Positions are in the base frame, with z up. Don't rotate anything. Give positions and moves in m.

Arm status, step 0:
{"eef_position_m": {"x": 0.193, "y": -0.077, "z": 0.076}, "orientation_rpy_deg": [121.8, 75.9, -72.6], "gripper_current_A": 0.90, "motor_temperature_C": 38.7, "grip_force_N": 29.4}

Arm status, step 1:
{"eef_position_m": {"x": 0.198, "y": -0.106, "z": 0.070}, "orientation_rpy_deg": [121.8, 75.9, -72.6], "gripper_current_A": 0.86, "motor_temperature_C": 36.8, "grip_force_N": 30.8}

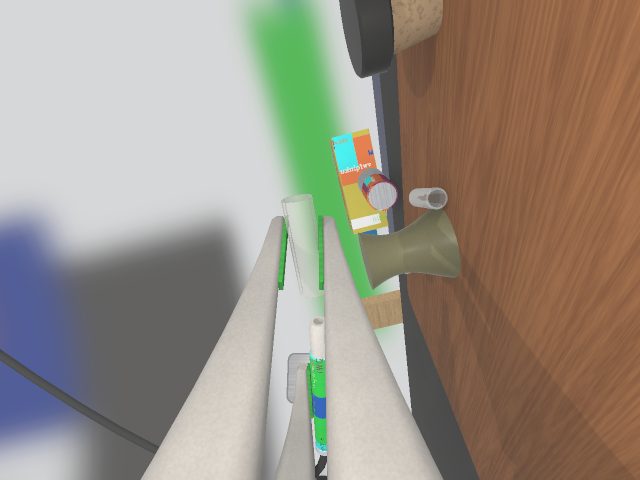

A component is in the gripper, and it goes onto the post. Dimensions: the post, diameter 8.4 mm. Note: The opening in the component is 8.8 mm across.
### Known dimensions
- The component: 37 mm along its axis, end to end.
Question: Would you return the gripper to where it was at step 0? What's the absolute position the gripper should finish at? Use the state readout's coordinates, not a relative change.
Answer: {"x": 0.193, "y": -0.077, "z": 0.076}

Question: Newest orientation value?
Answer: [121.8, 75.9, -72.6]
